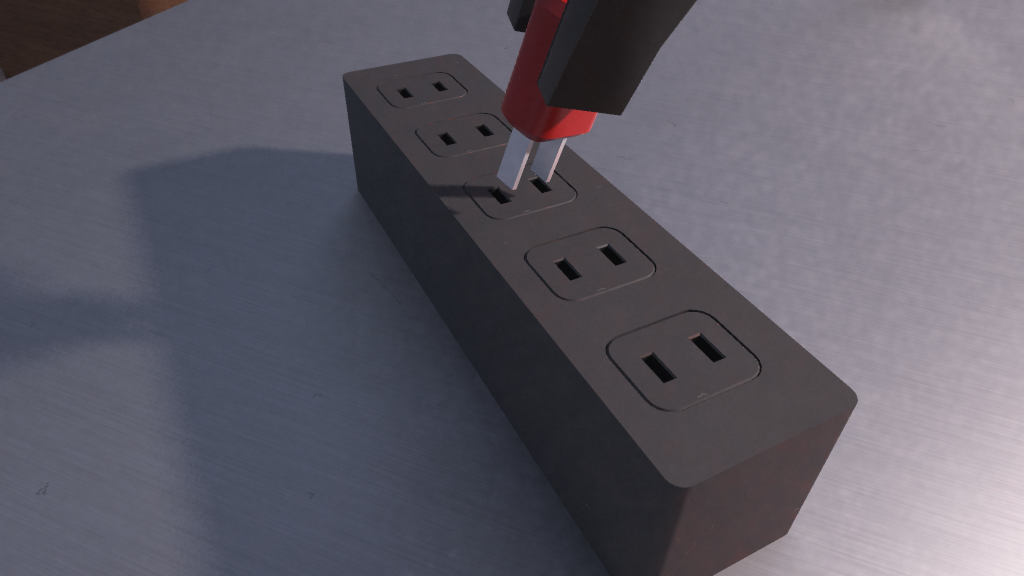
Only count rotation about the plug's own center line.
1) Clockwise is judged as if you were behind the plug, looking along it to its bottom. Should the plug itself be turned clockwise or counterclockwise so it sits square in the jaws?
Clockwise
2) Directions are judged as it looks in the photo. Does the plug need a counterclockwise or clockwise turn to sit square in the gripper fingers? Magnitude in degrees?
Clockwise, 26 deg
